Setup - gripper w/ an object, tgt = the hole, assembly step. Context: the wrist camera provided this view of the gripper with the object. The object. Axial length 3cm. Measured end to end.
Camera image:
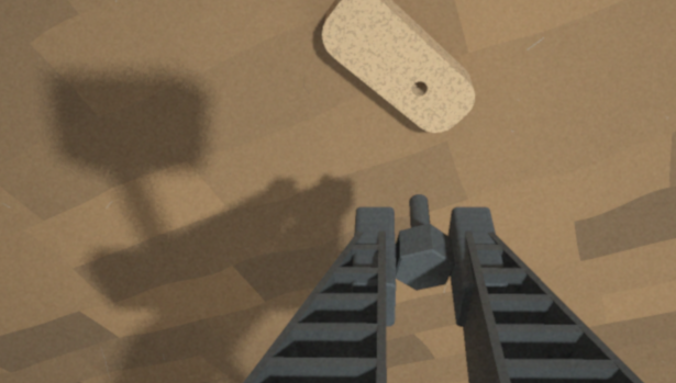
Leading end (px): [418, 201]
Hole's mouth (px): [419, 89]
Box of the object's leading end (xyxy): [408, 194, 427, 208]
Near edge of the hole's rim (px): [418, 81]
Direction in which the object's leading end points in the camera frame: [0.01, -0.71, 0.70]
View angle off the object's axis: 40 degrees
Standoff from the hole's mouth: 67.7 mm
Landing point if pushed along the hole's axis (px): [410, 95]
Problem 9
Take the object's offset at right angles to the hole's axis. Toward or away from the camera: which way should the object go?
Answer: Toward the camera
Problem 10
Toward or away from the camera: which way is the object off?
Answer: Away from the camera
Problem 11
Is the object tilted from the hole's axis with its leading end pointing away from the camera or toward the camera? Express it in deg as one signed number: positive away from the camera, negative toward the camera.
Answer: 0
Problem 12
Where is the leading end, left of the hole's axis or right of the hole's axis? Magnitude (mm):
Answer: 4.1 mm left
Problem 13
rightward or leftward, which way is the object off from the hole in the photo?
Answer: leftward
